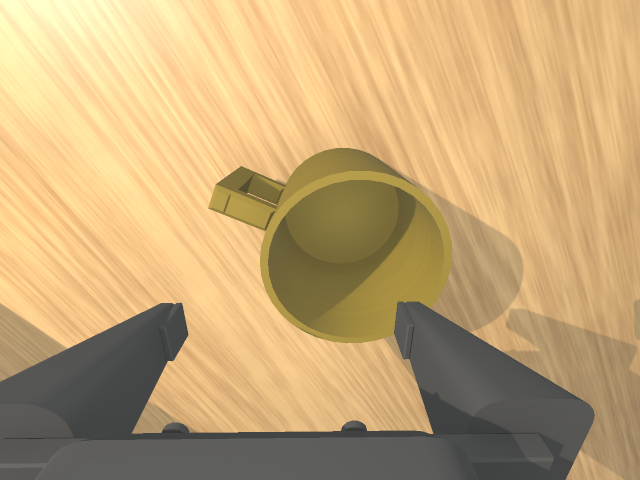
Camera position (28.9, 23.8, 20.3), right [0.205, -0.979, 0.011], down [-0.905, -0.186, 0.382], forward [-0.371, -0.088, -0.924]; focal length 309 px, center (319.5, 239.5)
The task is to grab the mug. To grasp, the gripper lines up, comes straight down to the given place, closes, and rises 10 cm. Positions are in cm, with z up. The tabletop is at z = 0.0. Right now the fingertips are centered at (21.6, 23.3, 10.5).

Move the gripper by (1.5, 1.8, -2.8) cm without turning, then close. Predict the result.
It's held firmly, and lifts cleanly.

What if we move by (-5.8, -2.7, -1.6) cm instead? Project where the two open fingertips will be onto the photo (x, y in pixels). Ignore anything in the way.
(248, 400) and (405, 399)

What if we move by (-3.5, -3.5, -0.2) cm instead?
(264, 392) and (446, 390)
